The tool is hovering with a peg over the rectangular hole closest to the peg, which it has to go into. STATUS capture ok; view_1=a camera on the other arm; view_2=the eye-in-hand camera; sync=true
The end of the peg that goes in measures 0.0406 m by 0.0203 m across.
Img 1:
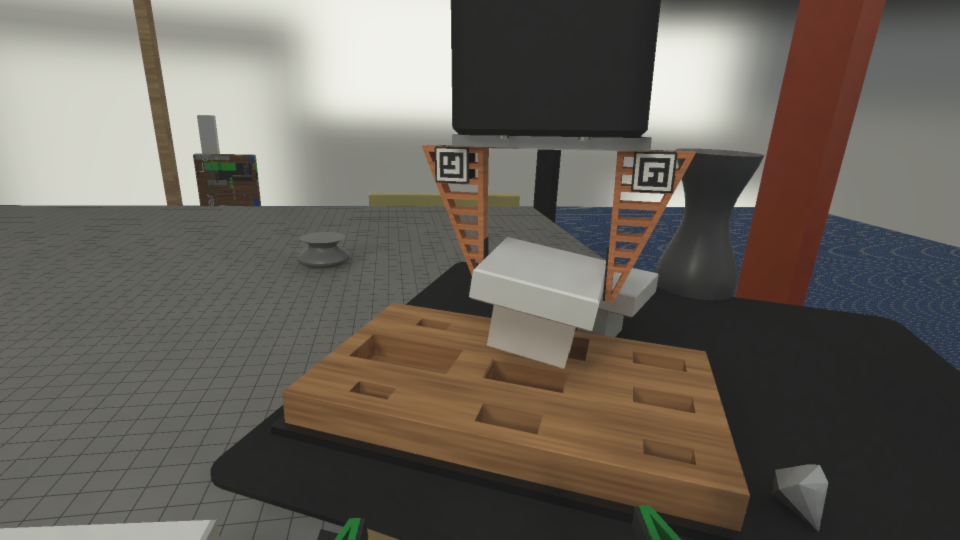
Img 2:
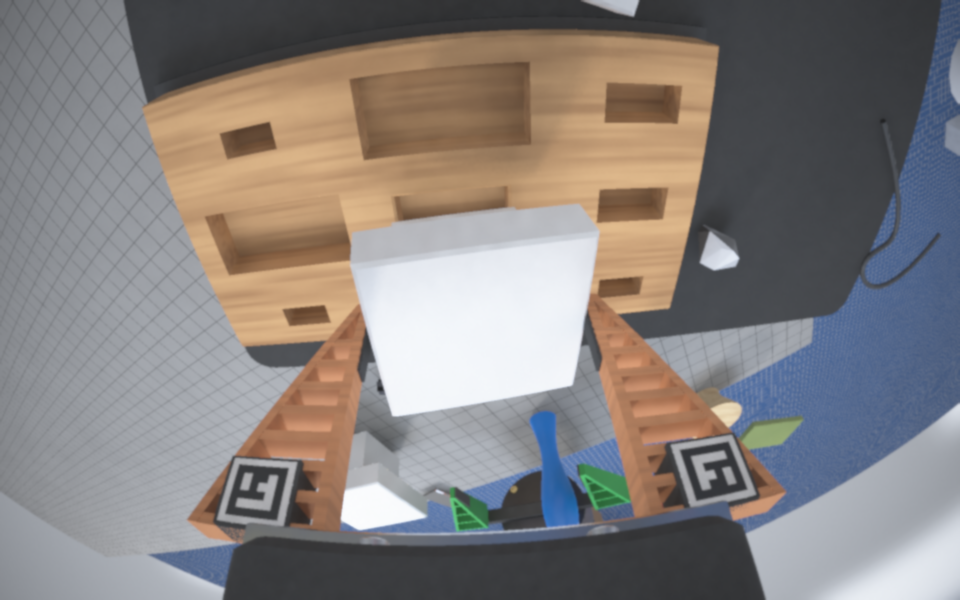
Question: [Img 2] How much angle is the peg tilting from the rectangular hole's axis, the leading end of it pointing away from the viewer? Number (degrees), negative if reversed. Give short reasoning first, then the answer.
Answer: Leading end at [455, 238]
30 mm back along its center line: [470, 294]
If it were straight, that would be at [458, 293]
The difference has a component of 1.9 px away from the viewer
At about 2.72 px/mm, that's 1.9 / 2.72 = 0.7 mm
Its back end leans asin(0.7 / 30) = 1° that way, so its leading end points toward the viewer
Answer: -1
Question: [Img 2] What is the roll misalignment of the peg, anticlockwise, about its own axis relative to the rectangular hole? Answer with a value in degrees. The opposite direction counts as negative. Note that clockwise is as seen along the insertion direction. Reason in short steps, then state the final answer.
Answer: Across its leading end, its midline runs from [399, 246] to [509, 231]
Matched to the rectangular hole, that would run from [399, 247] to [509, 229]
So it's rolled about 2° clockwise
Answer: -2
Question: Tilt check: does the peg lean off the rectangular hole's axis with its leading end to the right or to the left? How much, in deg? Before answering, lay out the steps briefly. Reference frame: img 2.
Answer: Leading end at [455, 238]
30 mm back along its center line: [470, 294]
If it were straight, that would be at [458, 293]
The difference has a component of 12.7 px to the right
At about 3.49 px/mm, that's 12.7 / 3.49 = 3.6 mm
Its back end leans asin(3.6 / 30) = 7° that way, so its leading end points to the left
Answer: 7 deg left
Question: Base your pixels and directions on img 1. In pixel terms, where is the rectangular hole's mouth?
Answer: [526, 374]
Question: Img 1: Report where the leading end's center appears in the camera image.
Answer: [528, 349]
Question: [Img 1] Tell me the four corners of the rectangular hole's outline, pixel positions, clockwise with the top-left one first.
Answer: [494, 358], [567, 371], [562, 392], [484, 377]
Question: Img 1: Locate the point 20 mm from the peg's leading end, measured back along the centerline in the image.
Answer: [536, 315]
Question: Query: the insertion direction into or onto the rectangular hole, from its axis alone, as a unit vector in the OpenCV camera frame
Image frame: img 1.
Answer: [-0.04, 0.95, 0.32]
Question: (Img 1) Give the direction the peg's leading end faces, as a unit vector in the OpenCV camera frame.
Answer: [-0.14, 0.92, 0.37]
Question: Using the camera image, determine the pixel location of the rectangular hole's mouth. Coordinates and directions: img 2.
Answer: [453, 217]
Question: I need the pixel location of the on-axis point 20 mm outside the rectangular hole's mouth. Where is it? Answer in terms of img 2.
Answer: [454, 246]
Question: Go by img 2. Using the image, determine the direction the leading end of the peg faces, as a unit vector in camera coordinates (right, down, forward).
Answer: [-0.19, -0.64, 0.74]
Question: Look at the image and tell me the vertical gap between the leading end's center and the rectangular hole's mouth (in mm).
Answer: 15.0
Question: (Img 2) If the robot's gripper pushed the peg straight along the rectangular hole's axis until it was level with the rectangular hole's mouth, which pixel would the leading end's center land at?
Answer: [453, 216]
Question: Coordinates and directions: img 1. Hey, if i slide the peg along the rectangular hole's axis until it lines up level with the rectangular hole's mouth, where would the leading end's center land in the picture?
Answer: [526, 374]
